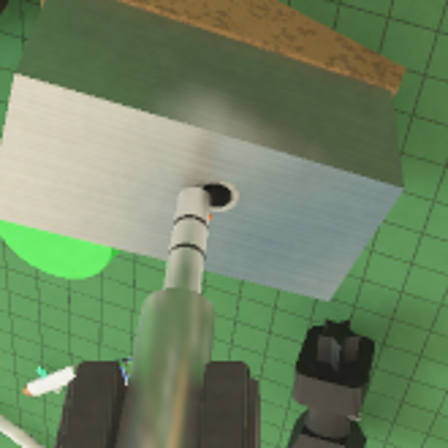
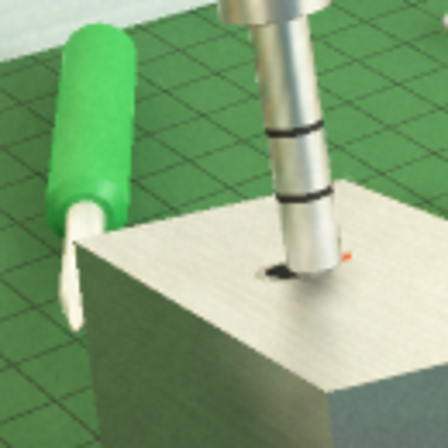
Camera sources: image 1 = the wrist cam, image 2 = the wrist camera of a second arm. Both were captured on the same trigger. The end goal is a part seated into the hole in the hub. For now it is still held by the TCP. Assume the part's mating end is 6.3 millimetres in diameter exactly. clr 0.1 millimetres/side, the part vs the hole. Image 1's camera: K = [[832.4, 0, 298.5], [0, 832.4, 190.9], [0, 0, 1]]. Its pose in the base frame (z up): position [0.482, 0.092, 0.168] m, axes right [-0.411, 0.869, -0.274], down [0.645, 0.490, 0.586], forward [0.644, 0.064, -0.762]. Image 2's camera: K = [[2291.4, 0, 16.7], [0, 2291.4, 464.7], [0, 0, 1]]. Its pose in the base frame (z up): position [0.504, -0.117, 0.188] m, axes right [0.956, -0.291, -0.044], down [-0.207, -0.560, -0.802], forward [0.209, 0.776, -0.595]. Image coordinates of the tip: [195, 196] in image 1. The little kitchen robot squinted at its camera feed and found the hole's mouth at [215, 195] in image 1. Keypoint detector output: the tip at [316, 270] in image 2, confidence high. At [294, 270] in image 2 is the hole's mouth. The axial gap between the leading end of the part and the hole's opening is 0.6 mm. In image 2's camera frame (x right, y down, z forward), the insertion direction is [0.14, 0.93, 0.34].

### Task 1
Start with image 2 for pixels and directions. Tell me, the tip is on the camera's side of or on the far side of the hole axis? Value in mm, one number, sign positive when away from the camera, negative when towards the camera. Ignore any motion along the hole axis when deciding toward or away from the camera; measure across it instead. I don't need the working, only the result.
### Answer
-3.0

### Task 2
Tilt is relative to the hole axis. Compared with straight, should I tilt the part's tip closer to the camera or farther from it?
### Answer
Closer to the camera.

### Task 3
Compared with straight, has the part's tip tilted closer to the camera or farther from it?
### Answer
Farther from the camera.

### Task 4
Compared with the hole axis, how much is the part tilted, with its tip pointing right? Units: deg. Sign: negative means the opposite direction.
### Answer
3

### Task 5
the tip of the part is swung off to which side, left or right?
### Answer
right

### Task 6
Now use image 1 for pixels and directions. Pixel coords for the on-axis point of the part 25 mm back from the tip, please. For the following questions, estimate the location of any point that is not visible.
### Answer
[181, 291]

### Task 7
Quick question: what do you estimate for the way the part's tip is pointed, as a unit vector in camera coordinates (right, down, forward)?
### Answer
[0.00, -0.64, 0.76]

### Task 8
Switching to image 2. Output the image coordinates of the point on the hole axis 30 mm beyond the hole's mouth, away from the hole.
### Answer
[266, 7]

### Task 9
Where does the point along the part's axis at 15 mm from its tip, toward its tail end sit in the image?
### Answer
[296, 142]

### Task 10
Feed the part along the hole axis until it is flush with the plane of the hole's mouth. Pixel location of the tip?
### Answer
[316, 275]

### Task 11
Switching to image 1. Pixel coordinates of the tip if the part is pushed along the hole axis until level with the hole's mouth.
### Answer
[195, 194]
